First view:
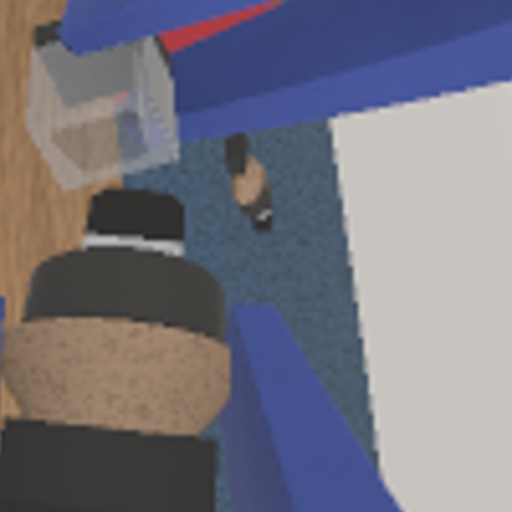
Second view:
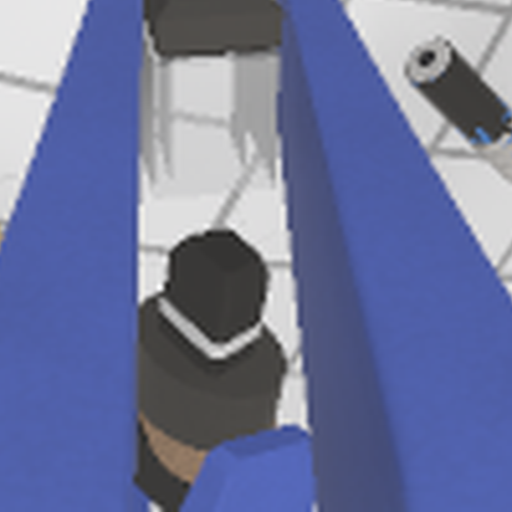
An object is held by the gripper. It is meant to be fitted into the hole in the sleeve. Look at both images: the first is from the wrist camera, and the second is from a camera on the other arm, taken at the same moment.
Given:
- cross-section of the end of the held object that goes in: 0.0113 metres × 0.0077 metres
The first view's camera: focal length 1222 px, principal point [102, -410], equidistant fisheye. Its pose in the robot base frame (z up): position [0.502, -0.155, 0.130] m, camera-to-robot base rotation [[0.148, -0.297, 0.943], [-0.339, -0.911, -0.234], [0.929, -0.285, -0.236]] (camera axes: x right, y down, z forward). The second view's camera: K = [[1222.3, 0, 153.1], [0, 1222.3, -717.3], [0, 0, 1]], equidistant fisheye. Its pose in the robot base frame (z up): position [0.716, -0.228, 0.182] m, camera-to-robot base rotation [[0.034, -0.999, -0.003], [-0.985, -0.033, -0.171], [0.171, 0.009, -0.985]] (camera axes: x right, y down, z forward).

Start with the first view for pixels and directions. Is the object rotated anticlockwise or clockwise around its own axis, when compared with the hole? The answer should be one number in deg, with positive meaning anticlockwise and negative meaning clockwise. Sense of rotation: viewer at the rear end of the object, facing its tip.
-24.9
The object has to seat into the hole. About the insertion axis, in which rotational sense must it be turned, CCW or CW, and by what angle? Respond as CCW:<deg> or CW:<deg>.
CCW:24.9
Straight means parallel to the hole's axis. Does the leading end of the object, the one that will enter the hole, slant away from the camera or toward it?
away
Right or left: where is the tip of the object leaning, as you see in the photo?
right
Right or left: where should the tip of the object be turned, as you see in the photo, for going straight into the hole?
left
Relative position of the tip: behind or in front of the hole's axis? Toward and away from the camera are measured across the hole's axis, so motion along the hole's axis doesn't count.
behind
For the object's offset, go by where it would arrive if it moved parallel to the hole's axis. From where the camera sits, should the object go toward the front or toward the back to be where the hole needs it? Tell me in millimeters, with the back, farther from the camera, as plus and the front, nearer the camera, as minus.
-1.0 mm
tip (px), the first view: [137, 206]
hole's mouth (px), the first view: [102, 143]
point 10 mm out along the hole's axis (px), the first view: [102, 193]
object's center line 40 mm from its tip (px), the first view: [107, 453]
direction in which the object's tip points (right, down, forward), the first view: [0.09, -0.20, 0.98]
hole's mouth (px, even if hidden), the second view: [200, 156]
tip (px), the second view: [226, 248]
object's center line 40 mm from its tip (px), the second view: [186, 459]
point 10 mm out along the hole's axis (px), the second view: [199, 223]
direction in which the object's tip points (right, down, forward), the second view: [0.10, -0.99, 0.10]
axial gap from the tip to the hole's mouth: 11.4 mm
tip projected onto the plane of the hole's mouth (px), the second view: [228, 170]
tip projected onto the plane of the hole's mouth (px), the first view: [135, 148]
